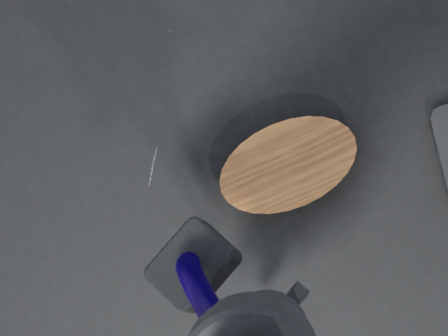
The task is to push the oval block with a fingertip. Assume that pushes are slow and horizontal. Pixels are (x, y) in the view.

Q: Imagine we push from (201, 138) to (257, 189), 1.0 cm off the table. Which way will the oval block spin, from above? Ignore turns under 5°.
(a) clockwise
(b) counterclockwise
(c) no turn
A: b
